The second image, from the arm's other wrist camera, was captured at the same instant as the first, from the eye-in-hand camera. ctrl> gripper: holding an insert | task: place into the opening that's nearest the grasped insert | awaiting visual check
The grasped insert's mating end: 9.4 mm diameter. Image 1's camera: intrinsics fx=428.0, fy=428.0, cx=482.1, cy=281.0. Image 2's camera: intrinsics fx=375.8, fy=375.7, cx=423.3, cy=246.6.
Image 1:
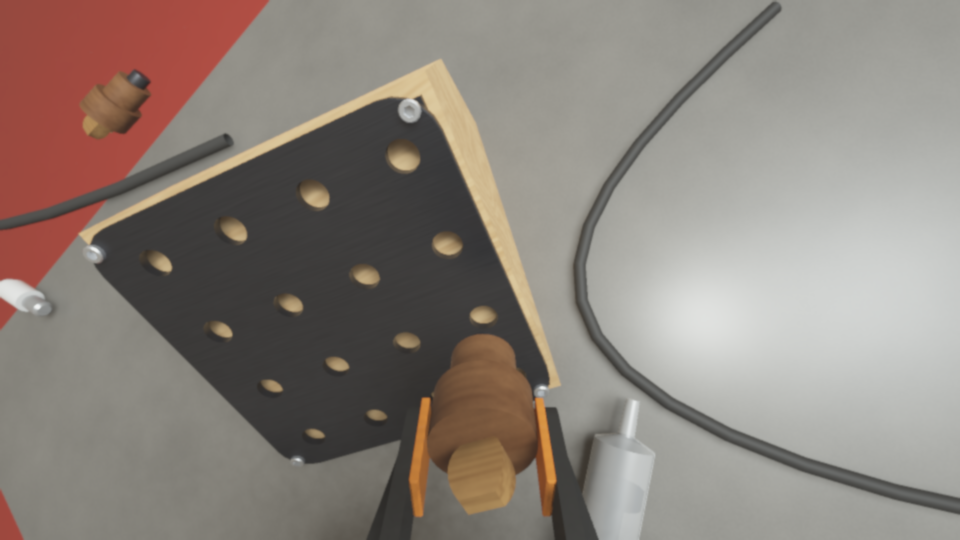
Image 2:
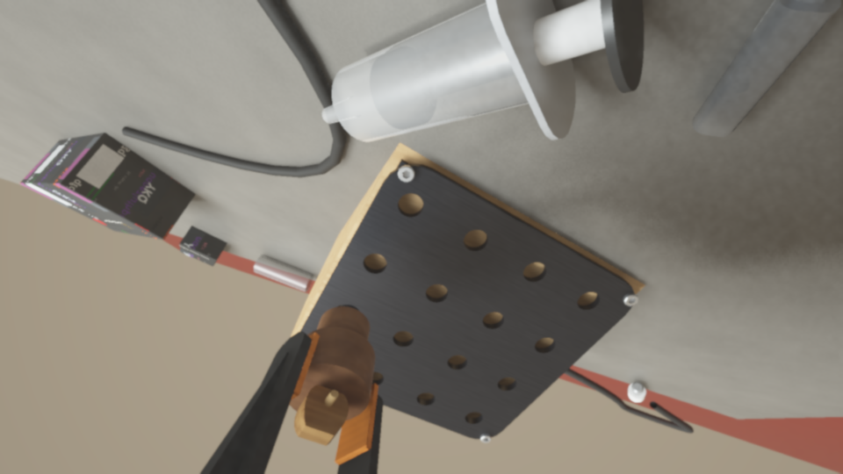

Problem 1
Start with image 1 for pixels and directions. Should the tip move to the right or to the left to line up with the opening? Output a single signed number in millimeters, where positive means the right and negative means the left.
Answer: 0
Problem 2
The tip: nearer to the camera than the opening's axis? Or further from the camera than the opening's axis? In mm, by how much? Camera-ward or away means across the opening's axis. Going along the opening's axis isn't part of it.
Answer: Nearer, 9 mm
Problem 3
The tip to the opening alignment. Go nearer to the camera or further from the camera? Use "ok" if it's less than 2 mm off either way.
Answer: Further
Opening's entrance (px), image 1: [483, 317]
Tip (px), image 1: [483, 344]
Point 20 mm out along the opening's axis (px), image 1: [483, 356]
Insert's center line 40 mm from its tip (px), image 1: [482, 472]
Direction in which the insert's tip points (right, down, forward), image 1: [0.01, -0.51, 0.86]
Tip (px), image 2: [348, 314]
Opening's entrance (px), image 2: [374, 263]
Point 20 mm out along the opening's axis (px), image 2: [369, 292]
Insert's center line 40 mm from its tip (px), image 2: [322, 413]
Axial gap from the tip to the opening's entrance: 25 mm
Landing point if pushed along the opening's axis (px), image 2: [358, 275]
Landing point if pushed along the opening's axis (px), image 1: [483, 295]
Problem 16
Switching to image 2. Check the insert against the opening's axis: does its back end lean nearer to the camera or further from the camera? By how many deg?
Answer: 0°
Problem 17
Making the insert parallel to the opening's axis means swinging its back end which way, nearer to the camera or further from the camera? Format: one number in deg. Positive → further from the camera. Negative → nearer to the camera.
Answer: 0
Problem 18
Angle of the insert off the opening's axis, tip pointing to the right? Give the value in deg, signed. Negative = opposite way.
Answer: 0
